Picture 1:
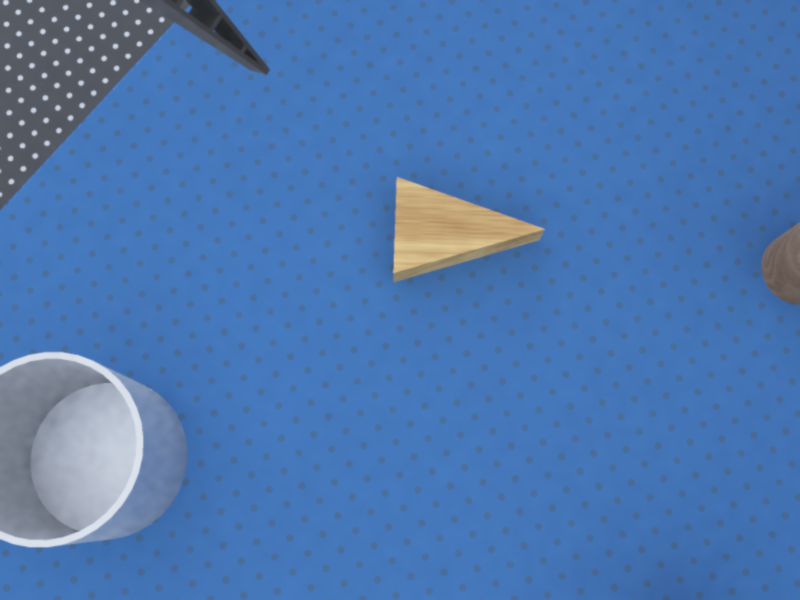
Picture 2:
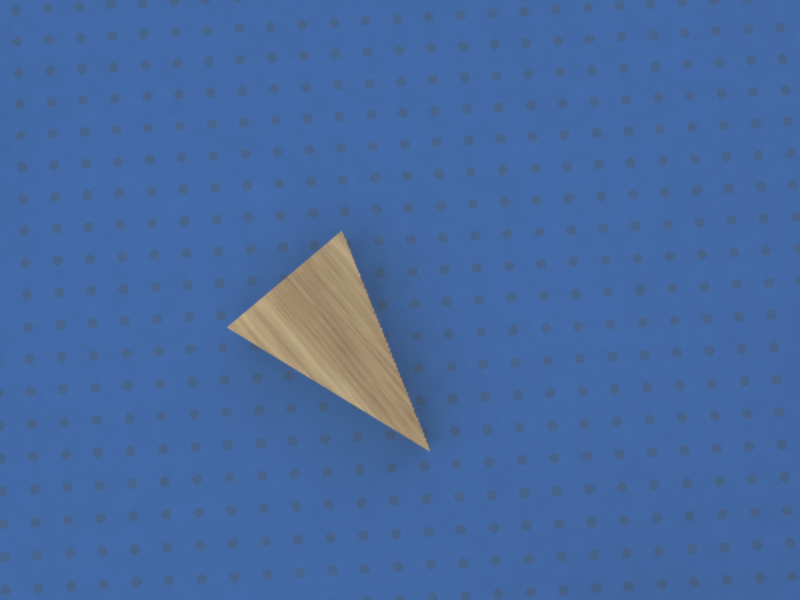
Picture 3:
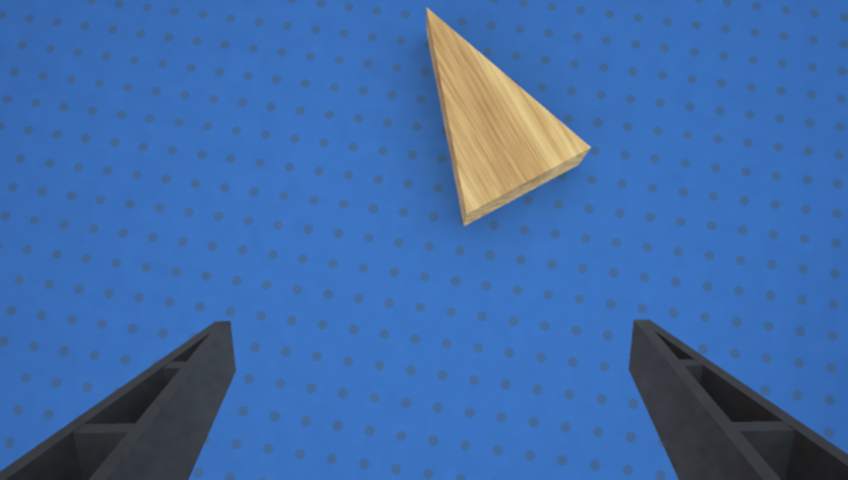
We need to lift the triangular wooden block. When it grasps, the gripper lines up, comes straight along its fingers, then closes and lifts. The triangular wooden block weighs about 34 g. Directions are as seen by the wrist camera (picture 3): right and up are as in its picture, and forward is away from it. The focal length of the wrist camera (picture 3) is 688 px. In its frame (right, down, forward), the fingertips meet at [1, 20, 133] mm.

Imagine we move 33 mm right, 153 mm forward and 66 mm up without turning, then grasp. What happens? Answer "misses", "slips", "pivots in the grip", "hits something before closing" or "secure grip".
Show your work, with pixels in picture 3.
Open fingertips: [413, 130] and [599, 129]
Their height above the table: 13 mm
Way in: clear.
The fingers overlap it by 15 mm from their tips.
Width at the pads: 56 mm
Once gripped, the pads press on it about 5° from head-on.
Weight: about 34 g
Center of mass: [491, 130]
The pads can hold that.
Answer: secure grip

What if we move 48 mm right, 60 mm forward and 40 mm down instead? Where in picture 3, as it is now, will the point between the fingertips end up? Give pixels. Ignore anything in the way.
[599, 455]

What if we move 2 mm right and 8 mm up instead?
[443, 304]

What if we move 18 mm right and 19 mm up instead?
[524, 248]
